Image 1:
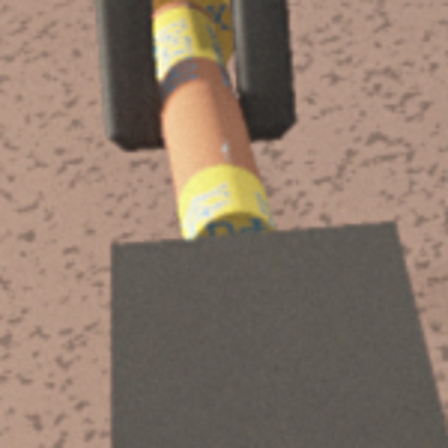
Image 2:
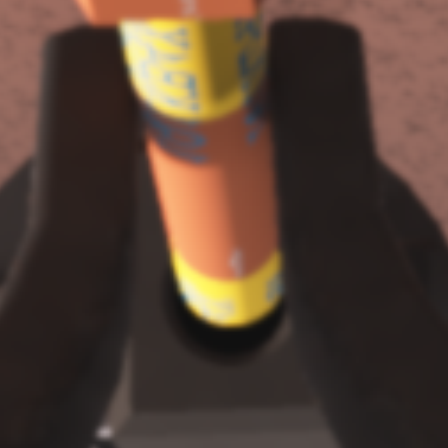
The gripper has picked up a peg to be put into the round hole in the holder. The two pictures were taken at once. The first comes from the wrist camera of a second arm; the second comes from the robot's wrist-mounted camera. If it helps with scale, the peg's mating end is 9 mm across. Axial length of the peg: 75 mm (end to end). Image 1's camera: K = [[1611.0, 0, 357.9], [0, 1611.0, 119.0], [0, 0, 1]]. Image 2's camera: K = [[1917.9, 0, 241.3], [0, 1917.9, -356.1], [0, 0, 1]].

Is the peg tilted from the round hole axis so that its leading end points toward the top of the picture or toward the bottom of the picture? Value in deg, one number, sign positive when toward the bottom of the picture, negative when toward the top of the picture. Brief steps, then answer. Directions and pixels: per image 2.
Leading end at (233, 270)
50 mm back along its center line: (191, 9)
If it were straight, that would be at (238, 139)
The difference has a component of 132.5 px toward the top of the picture
At about 15.91 px/mm, that's 132.5 / 15.91 = 8.3 mm
Its back end leans asin(8.3 / 50) = 10° that way, so its leading end points toward the bottom of the picture
Final answer: 10

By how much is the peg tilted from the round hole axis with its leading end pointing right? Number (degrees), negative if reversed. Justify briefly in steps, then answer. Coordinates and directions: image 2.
Leading end at (233, 270)
50 mm back along its center line: (191, 9)
If it were straight, that would be at (238, 139)
The difference has a component of 48.5 px left
At about 16.02 px/mm, that's 48.5 / 16.02 = 3.0 mm
Its back end leans asin(3.0 / 50) = 3° that way, so its leading end points right
Final answer: 3

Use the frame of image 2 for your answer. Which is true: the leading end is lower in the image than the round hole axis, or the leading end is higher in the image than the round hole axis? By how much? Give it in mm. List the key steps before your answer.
Leading end at (233, 270), round hole at (231, 291)
Gap along the axis ≈ 11.0 mm
Pushed straight in, it lands at (232, 289)
Its miss has a component of 2.1 px toward the top of the picture
Scale that way ≈ 11.65 px/mm
Offset = 2.1 / 11.65 = 0.2 mm
Final answer: 0.2 mm higher
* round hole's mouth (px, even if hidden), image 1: (241, 324)
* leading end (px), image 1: (235, 252)
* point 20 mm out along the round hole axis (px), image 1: (228, 197)
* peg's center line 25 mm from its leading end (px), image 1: (210, 150)
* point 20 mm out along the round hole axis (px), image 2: (232, 254)
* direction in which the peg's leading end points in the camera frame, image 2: [0.05, 0.59, 0.80]
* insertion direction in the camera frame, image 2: [-0.01, 0.45, 0.89]
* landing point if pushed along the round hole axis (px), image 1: (242, 325)
